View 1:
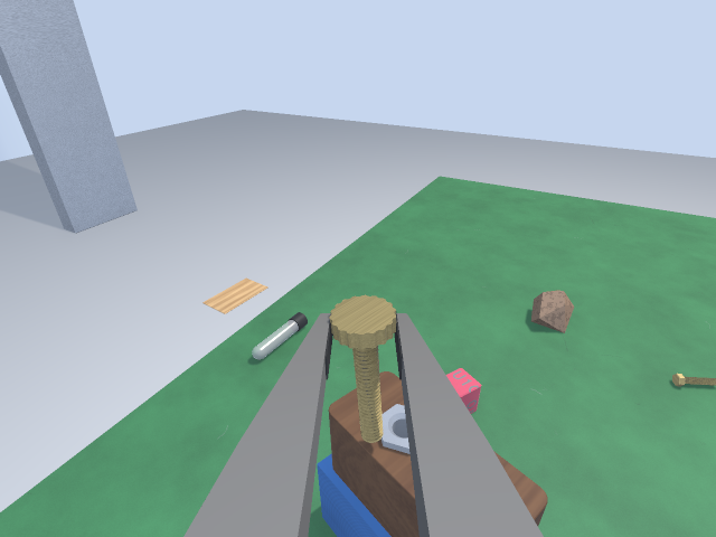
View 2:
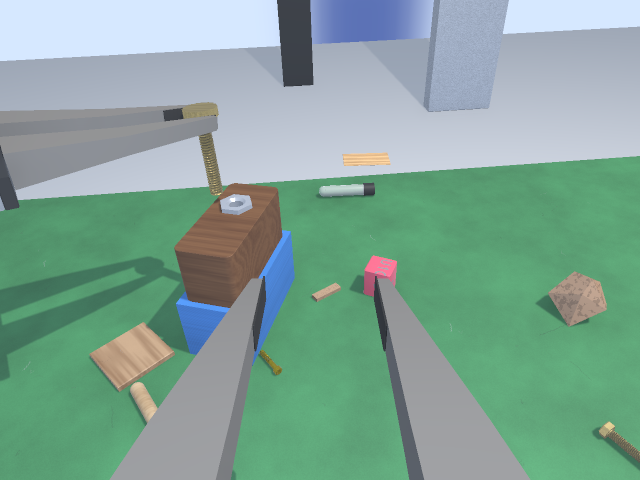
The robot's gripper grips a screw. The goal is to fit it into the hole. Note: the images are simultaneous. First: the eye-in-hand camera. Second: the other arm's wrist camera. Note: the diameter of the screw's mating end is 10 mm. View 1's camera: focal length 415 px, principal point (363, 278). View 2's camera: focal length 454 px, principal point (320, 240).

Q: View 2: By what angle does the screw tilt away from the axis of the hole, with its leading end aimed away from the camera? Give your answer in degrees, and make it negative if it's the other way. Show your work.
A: Leading end at (217, 192)
50 mm back along its center line: (203, 129)
If it were straight, that would be at (205, 130)
The difference has a component of 1.3 px further from the camera
At about 0.51 px/mm, that's 1.3 / 0.51 = 2.5 mm
Its back end leans asin(2.5 / 50) = 3° that way, so its leading end points nearer to the camera
So: -3
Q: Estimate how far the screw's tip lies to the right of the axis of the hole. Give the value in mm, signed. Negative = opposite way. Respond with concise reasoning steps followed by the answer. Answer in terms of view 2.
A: Leading end at (217, 192), hole at (235, 202)
Gap along the axis ≈ 4.1 mm
Pushed straight in, it lands at (217, 197)
Its miss has a component of 16.9 px to the left
Scale that way ≈ 1.34 px/mm
Offset = 16.9 / 1.34 = 12.6 mm
So: -12.6
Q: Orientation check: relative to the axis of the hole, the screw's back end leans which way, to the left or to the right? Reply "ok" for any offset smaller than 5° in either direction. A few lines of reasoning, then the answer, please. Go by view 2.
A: Leading end at (217, 192)
50 mm back along its center line: (203, 129)
If it were straight, that would be at (205, 130)
The difference has a component of 1.3 px to the left
At about 1.46 px/mm, that's 1.3 / 1.46 = 0.9 mm
Its back end leans asin(0.9 / 50) = 1° that way, so its leading end points to the right
So: ok
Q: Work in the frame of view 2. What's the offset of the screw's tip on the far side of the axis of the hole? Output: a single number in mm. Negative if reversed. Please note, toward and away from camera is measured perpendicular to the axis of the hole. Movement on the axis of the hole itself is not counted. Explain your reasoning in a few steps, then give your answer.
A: View 2: leading end at (217, 192), hole at (235, 202)
View 1: leading end at (372, 434), hole at (403, 425)
Let g be the gap along the axis, d the offset away from view 2's camera, and s the offset to the right in view 2
s ≈ -12.7 mm
In view 2 it looks 8.9 mm out along the axis: 0.87 g + 0.49 d + 0.01 s = 8.9
In view 1 it looks -13.7 mm across the axis (right is positive): -0.98 d + 0.22 s = -13.7
Solving: g = 4.1 mm, d = 11.1 mm
So: 11.1
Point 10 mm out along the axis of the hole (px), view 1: (404, 410)
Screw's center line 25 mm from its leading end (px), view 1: (368, 393)
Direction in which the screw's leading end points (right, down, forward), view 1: [0.06, 0.85, 0.52]
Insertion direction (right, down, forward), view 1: [0.01, 0.86, 0.52]
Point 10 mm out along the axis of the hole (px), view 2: (233, 190)
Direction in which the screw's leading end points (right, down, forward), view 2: [0.06, 0.84, 0.54]
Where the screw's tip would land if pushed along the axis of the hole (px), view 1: (371, 440)
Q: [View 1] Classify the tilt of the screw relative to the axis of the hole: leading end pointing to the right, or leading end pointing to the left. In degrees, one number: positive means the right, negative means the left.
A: 3
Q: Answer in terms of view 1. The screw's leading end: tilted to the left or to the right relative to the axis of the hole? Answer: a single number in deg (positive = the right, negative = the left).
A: 3
